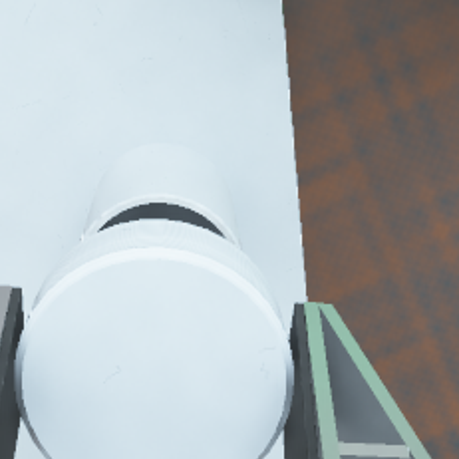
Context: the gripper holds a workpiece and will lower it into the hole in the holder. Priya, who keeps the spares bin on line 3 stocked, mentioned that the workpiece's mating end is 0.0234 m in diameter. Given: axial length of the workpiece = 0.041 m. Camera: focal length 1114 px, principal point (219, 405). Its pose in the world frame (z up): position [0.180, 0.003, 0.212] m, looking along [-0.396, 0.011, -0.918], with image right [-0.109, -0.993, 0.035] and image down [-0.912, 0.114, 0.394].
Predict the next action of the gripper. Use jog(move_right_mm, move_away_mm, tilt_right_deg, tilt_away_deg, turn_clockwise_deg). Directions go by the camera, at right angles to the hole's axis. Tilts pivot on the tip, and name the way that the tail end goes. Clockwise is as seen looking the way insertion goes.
jog(0.0, 0.0, 0, 0, 0)
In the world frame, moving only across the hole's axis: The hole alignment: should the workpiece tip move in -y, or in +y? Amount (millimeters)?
0.0 mm
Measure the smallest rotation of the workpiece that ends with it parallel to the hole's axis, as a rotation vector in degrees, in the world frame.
[0, 0, 0]
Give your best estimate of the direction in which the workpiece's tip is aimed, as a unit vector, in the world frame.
[0.00, 0.00, -1.00]
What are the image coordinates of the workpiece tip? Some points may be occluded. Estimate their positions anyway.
(159, 283)
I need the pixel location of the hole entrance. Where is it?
(159, 280)
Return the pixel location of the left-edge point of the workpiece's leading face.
(97, 279)
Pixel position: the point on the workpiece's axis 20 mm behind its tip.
(157, 326)
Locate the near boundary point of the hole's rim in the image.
(163, 202)
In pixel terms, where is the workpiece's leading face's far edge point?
(156, 341)
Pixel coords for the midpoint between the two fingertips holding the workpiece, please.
(156, 341)
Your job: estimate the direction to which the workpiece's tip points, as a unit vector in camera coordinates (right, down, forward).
[-0.04, -0.39, 0.92]
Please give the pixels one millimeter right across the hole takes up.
6.6
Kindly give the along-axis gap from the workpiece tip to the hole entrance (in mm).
1.3
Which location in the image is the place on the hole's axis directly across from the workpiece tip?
(159, 283)
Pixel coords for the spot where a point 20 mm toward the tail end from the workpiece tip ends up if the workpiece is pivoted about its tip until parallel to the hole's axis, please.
(157, 327)
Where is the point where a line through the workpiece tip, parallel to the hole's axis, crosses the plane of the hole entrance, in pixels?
(159, 280)
